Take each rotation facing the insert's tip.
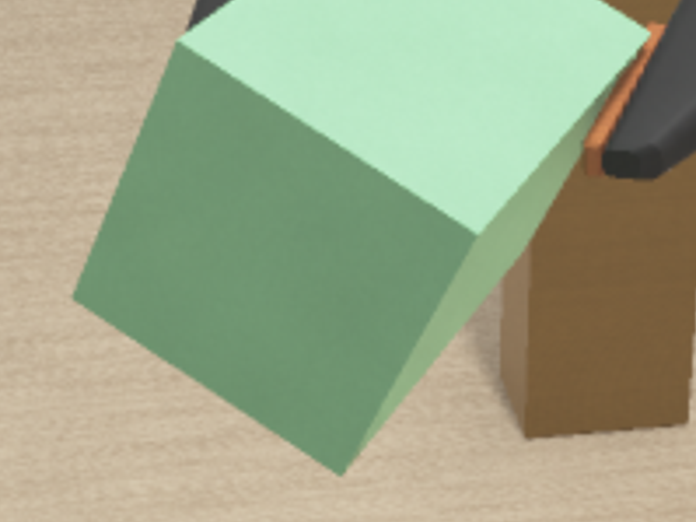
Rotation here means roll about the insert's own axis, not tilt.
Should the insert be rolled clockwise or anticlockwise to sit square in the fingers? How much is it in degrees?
28.2 deg anticlockwise
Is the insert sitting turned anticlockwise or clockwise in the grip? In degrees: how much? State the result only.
28.2 deg clockwise
